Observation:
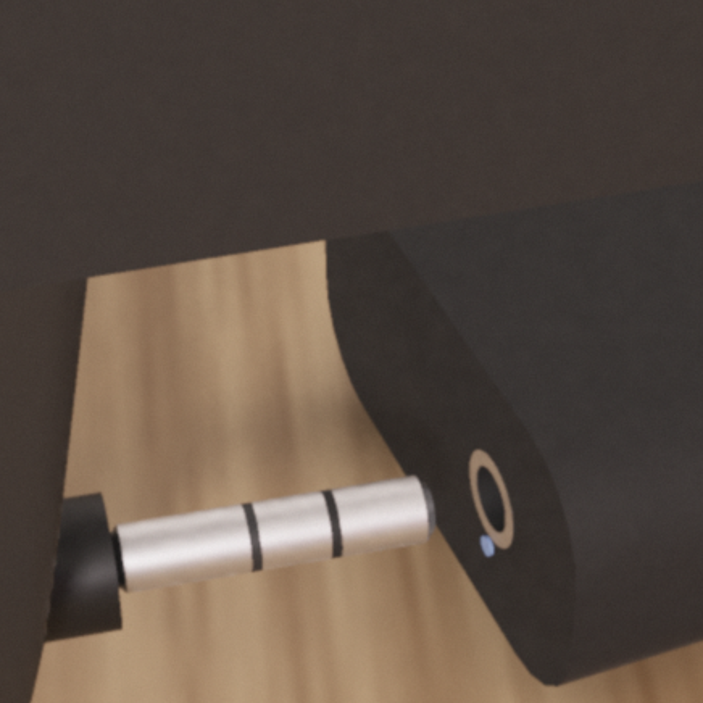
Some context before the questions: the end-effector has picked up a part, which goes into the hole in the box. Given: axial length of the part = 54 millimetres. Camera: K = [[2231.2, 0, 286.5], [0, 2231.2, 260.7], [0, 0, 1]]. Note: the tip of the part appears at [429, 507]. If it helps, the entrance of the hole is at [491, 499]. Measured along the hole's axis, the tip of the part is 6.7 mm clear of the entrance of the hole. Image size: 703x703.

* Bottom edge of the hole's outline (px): [501, 532]
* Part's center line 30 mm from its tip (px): [111, 560]
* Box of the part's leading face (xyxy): [423, 484, 435, 530]
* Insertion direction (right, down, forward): [0.94, -0.23, 0.27]
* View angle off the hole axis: 71.0 degrees
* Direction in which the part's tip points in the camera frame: [0.98, -0.15, 0.15]
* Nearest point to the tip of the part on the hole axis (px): [426, 517]
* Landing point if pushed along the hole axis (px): [494, 488]

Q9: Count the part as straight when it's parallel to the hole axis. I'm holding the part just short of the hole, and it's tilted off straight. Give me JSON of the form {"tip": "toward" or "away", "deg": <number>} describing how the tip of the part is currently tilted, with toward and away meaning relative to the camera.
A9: {"tip": "toward", "deg": 6.2}

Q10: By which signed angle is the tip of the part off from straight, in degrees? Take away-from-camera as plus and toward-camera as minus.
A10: -6.2°

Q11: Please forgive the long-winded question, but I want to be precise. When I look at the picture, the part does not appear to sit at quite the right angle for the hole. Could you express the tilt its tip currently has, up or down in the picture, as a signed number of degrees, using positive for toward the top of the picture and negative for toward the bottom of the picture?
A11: -6.3°

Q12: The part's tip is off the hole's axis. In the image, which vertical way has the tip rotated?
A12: Down

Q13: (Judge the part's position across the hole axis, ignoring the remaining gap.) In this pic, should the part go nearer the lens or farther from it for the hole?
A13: Farther

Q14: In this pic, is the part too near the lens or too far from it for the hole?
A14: Too near
